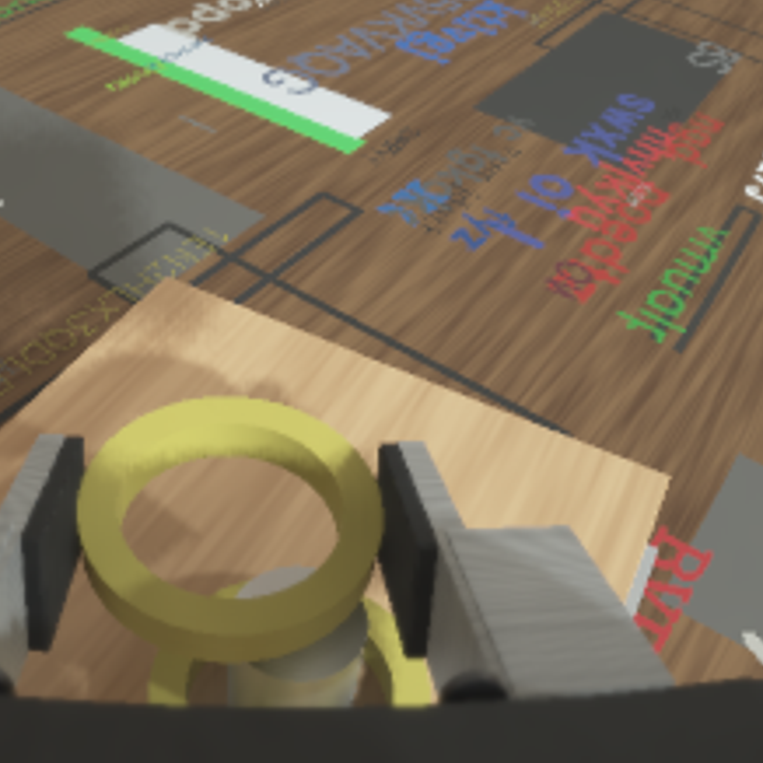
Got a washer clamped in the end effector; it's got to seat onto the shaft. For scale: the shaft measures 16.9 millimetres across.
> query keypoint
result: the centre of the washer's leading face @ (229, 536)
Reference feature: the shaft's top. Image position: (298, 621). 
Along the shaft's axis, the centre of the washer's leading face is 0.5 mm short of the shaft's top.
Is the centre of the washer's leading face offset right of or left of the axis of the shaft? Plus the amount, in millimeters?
9 mm left

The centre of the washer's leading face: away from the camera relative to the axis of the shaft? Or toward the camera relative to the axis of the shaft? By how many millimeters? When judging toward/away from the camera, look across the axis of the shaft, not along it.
12 mm away

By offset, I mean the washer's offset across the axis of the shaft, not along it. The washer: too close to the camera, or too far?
Too far

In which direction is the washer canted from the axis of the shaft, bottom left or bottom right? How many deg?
1° left

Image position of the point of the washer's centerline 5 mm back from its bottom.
(230, 513)

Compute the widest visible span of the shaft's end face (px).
140

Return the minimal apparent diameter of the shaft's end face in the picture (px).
115

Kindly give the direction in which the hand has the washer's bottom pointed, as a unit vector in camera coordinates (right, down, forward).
[-0.03, 0.80, 0.59]

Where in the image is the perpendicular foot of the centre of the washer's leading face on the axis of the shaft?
(299, 619)

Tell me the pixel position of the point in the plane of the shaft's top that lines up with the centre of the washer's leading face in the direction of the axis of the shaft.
(229, 539)
